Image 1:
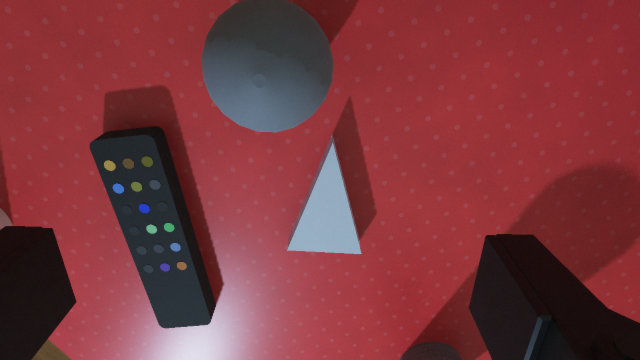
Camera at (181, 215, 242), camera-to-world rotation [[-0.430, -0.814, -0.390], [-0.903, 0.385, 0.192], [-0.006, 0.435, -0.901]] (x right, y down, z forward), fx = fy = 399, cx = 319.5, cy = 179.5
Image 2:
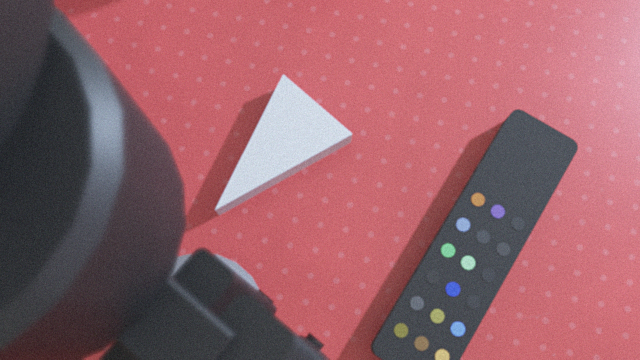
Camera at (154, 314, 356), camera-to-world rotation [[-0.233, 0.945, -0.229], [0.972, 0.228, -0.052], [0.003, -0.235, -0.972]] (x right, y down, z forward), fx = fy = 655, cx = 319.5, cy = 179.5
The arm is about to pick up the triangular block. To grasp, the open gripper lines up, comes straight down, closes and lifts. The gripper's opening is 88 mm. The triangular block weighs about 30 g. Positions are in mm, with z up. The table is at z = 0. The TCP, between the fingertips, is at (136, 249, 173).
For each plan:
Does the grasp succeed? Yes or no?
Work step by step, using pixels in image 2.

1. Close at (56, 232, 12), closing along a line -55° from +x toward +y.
Open fingertips: (137, 152) and (289, 97)
Their height above the table: 12 mm
Way in: a finger hits the triangular block at (285, 79).
Answer: No
